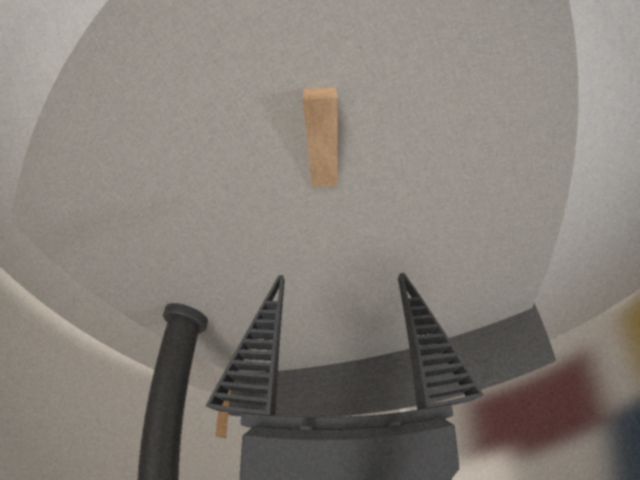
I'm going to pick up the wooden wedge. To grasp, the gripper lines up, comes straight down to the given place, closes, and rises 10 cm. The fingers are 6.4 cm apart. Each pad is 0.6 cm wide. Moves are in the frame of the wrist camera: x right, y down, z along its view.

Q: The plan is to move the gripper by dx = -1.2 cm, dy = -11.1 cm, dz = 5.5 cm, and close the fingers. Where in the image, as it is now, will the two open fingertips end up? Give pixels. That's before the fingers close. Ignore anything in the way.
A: [280, 129] and [360, 127]

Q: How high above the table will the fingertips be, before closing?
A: 0.8 cm

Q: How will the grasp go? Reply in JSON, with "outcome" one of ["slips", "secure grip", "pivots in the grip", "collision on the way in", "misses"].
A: {"outcome": "secure grip"}

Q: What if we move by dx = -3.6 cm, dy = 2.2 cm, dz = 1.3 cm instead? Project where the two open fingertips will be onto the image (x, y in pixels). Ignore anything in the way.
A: [232, 308] and [333, 310]

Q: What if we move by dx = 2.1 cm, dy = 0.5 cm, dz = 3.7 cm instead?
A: [321, 277] and [411, 275]

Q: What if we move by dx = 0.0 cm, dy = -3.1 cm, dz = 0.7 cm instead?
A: [285, 222] and [395, 221]

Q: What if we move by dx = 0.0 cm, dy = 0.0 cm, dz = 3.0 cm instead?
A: [290, 272] and [385, 270]
